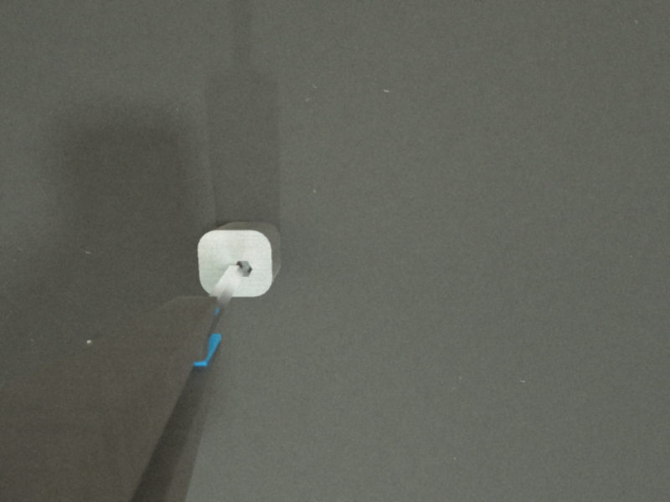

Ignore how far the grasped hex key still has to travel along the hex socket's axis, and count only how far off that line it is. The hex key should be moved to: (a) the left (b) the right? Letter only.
b
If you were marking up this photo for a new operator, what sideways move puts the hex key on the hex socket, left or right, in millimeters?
Right, 2.3 mm
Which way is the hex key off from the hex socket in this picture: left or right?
left
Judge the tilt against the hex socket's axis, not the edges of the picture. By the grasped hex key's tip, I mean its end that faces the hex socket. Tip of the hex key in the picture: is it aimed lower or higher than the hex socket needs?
higher
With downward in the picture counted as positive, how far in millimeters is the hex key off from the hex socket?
+0.7 mm
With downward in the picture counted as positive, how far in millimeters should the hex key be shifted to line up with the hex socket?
-0.7 mm
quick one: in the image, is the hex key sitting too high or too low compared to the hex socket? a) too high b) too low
b
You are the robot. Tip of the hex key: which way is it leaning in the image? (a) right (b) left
b
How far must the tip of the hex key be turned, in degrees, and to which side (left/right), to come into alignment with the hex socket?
3.6 degrees, right
